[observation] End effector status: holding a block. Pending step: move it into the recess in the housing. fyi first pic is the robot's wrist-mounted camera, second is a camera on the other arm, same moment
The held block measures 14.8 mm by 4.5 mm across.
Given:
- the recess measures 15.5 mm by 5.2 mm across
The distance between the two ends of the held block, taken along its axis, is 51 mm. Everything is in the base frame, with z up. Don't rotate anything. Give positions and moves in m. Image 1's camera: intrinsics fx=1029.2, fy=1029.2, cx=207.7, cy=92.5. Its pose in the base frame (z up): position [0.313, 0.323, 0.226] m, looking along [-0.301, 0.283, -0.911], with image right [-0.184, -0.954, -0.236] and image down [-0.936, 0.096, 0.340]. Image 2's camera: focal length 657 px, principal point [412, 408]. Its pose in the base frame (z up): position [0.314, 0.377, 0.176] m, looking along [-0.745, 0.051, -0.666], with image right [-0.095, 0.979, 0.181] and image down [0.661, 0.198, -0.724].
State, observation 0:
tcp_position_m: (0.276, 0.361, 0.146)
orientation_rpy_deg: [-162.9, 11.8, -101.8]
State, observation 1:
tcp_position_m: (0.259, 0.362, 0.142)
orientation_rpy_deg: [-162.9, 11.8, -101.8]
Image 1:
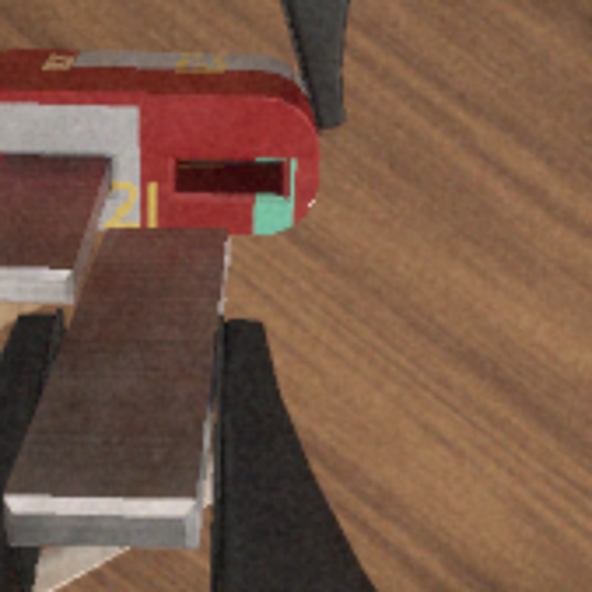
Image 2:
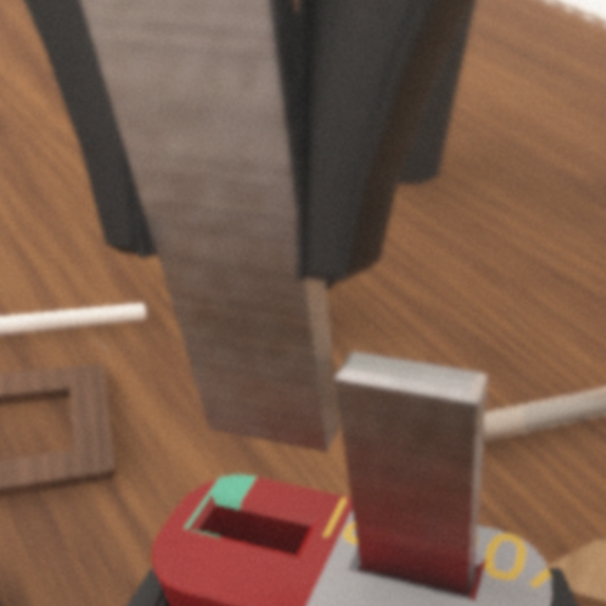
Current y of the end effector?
0.362 m
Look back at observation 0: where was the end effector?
(0.276, 0.361, 0.146)
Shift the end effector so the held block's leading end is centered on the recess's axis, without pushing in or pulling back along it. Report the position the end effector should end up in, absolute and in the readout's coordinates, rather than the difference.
(0.258, 0.355, 0.141)
